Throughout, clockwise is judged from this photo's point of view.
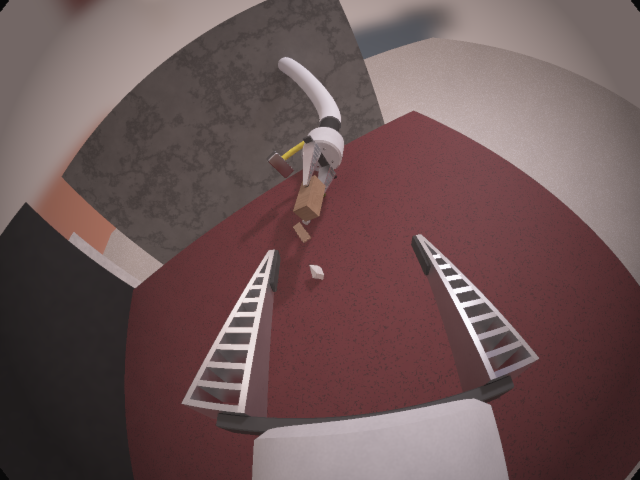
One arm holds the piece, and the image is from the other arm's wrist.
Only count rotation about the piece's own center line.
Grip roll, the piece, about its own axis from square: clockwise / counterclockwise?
Counterclockwise
